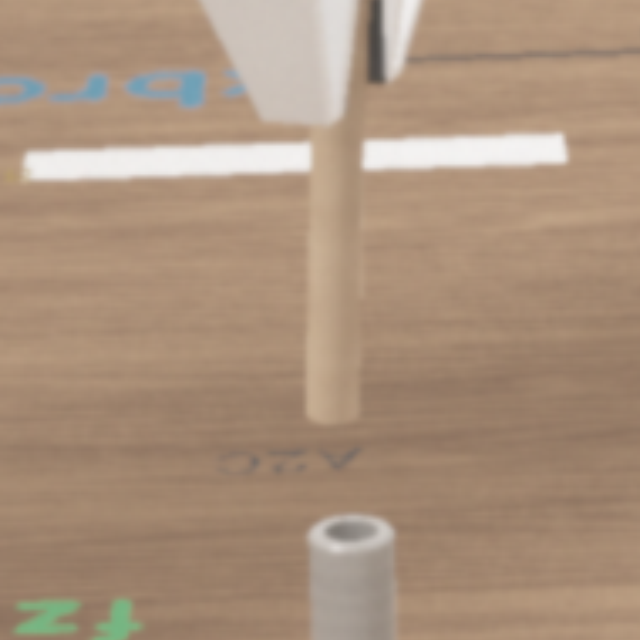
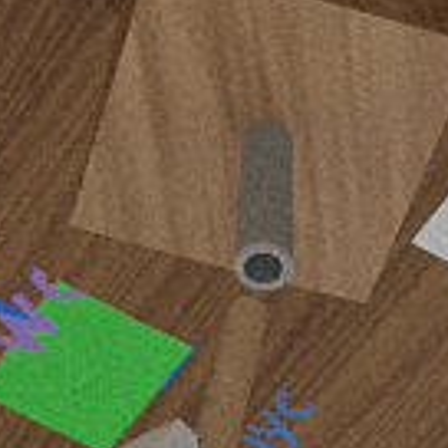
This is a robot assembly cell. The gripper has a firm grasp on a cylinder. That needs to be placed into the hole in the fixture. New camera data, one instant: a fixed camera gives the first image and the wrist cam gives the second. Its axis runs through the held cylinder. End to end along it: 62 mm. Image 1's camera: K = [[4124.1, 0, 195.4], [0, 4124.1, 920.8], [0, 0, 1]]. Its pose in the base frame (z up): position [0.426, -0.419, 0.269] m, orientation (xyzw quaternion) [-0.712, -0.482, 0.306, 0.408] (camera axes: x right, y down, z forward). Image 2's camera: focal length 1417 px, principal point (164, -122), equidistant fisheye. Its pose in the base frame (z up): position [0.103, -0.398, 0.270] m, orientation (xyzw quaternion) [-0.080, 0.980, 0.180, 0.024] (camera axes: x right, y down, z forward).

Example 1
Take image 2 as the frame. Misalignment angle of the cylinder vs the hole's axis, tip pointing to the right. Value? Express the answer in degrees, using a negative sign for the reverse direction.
7
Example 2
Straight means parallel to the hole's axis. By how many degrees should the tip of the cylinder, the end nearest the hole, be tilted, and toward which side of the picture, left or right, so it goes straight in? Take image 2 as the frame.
7° to the left
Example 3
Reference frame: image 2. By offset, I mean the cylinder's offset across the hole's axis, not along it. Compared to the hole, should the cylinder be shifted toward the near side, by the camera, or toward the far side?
Toward the far side, 2.8 mm.
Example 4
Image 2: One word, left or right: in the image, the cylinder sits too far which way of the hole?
left
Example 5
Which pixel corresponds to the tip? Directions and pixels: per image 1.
(332, 412)
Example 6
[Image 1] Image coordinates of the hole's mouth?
(351, 531)
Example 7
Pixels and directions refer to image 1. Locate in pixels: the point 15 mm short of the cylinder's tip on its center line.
(335, 267)
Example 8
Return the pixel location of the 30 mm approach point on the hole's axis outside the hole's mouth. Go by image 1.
(343, 233)
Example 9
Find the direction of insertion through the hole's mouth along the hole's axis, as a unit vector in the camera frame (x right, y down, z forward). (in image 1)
[0.04, 0.88, 0.48]
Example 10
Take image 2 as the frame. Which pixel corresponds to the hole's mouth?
(263, 268)
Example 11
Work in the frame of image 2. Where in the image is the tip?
(247, 311)
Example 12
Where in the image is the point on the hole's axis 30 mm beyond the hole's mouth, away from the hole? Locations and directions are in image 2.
(258, 413)
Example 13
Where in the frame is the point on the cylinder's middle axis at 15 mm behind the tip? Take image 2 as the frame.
(229, 384)
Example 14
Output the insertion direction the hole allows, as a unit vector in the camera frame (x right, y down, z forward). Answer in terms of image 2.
[0.08, -0.35, 0.93]
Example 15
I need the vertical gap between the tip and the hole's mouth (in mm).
13.5 mm
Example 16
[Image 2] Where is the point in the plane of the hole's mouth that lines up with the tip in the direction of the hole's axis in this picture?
(250, 251)
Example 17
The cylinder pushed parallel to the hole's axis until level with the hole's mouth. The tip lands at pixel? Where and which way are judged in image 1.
(336, 544)
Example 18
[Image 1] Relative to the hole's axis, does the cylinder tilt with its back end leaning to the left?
No
